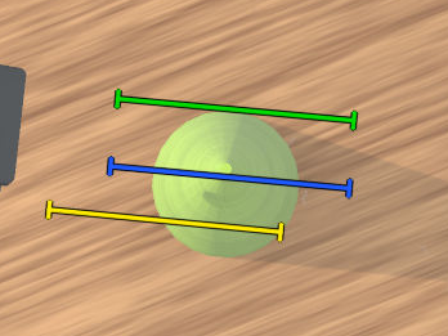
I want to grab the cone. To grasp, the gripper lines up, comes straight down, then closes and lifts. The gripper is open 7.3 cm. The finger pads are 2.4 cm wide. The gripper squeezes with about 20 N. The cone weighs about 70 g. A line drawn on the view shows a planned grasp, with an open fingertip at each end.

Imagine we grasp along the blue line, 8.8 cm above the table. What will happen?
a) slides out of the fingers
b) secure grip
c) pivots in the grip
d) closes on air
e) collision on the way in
b
